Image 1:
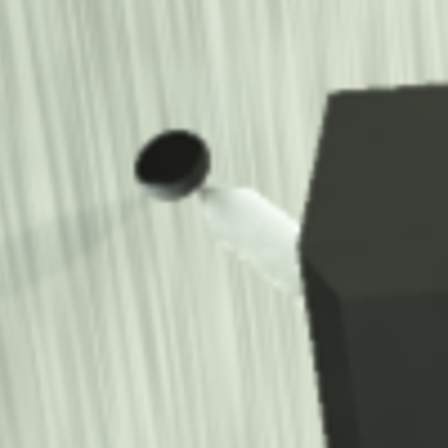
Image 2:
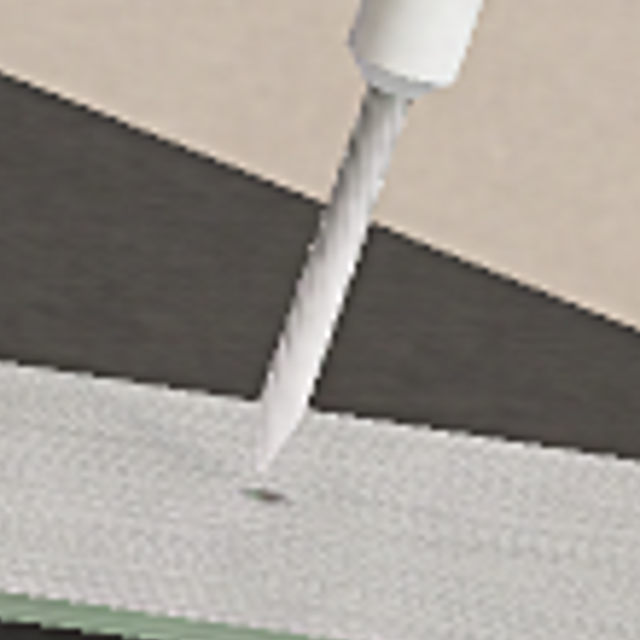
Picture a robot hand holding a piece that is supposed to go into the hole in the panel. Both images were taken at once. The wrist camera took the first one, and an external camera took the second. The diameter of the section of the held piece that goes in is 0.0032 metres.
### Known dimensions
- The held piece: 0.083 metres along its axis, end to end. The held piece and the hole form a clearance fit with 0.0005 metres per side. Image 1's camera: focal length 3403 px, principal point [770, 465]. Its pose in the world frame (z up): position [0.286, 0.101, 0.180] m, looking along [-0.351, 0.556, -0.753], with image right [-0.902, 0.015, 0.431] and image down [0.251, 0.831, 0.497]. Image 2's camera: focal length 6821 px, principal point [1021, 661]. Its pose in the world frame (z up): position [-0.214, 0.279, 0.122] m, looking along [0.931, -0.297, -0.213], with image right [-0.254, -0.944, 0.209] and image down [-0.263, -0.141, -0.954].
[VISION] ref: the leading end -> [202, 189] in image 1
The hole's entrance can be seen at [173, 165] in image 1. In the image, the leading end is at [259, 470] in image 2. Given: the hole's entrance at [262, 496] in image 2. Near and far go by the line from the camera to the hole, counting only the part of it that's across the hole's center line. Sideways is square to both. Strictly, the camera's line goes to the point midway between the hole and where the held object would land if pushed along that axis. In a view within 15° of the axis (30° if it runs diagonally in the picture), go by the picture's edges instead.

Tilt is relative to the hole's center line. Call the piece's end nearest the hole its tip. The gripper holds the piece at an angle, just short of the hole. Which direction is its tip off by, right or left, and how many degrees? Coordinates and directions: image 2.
Left, 7.6 degrees
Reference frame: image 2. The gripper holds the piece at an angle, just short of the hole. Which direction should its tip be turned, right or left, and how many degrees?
Right, 7.6 degrees
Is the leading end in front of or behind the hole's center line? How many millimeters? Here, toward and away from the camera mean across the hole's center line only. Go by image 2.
1.0 mm in front
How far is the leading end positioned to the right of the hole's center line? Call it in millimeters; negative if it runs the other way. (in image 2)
-0.5
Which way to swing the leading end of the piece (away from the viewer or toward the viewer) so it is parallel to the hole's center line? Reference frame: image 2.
Toward
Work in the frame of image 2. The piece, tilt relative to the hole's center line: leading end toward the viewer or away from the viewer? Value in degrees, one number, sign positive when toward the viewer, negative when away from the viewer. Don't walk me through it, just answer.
-4.9
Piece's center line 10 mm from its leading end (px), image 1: [278, 249]
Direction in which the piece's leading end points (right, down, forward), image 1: [-0.52, -0.37, 0.77]
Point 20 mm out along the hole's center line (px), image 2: [316, 219]
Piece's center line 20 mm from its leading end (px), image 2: [350, 207]
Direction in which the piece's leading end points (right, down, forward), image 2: [-0.34, 0.90, 0.28]
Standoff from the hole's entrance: 1.9 mm
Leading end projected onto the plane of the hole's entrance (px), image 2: [254, 497]
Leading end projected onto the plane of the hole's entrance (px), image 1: [190, 173]
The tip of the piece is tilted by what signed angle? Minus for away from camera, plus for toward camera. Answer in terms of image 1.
-3.4°
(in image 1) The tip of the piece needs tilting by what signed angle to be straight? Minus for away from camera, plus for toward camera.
+3.4°
